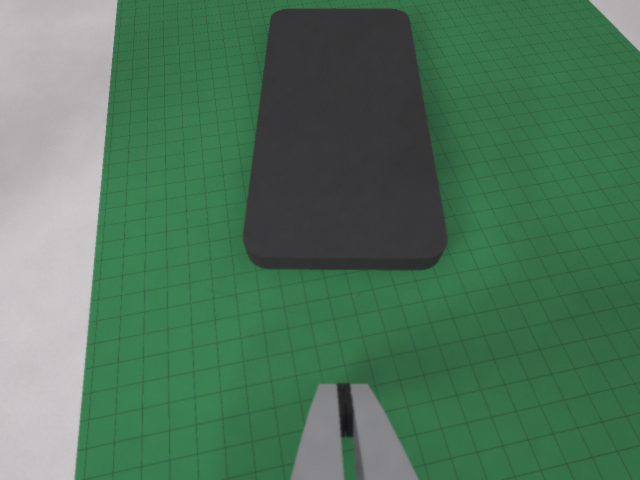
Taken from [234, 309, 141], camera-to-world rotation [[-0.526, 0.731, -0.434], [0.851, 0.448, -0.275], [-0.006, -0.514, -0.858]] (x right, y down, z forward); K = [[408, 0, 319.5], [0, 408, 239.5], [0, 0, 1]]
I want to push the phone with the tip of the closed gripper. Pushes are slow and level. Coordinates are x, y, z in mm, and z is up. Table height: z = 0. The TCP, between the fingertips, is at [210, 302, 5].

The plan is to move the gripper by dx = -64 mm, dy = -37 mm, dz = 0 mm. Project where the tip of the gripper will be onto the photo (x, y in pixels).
[342, 204]

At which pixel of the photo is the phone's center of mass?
[341, 114]

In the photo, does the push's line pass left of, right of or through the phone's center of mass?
Through it

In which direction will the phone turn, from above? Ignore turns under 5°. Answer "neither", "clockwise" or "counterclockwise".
neither
